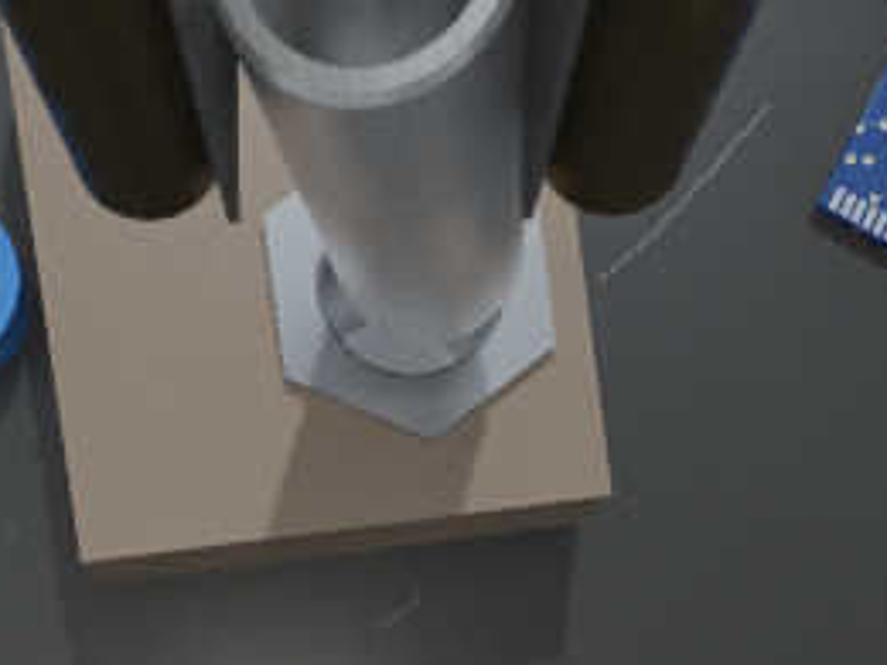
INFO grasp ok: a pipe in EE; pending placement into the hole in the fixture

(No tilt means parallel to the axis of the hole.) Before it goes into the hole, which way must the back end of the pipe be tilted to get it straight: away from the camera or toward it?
The back end must be tilted 7° away from the camera.

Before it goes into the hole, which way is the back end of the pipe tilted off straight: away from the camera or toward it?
The back end is tilted 7° toward the camera.

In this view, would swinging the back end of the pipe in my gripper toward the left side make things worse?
Yes

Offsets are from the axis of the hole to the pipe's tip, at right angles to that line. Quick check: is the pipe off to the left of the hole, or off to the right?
It's off to the right.

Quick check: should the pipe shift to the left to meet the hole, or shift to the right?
It should shift to the left.
